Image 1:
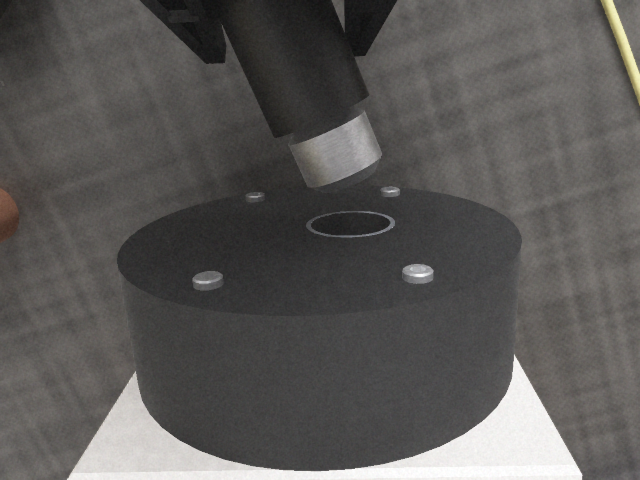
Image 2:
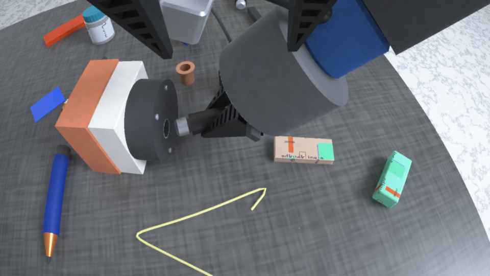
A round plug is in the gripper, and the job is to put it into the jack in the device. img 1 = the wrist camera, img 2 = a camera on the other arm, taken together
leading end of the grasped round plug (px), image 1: (349, 180)
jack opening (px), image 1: (350, 223)
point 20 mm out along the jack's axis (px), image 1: (347, 126)
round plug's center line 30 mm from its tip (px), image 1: (286, 36)
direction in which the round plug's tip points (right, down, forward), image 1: [0.40, 0.87, 0.27]
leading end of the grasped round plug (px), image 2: (175, 128)
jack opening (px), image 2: (166, 128)
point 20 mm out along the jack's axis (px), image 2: (186, 129)
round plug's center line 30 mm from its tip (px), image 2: (206, 120)
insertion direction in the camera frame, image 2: [-1.00, -0.06, 0.02]
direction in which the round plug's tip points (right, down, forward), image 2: [-0.95, 0.24, -0.19]
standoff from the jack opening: 9.3 mm
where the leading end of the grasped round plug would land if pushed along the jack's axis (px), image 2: (166, 127)
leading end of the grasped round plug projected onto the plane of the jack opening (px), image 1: (350, 224)
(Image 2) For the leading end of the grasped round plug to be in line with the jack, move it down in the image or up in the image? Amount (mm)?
down, 0.5 mm
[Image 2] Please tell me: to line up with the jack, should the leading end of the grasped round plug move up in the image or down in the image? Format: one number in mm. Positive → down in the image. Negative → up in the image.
+0.5
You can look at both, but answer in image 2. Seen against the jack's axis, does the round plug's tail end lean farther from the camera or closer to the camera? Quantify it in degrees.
farther, 13°
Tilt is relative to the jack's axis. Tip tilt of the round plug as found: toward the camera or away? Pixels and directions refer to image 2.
As found, the tip is tilted 13° toward the camera.
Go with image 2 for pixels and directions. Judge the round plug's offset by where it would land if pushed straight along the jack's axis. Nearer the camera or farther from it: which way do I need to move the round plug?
Farther from it.
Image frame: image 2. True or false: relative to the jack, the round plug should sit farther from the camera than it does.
True
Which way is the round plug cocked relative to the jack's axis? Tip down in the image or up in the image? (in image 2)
down
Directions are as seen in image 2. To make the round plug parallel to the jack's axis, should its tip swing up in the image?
yes
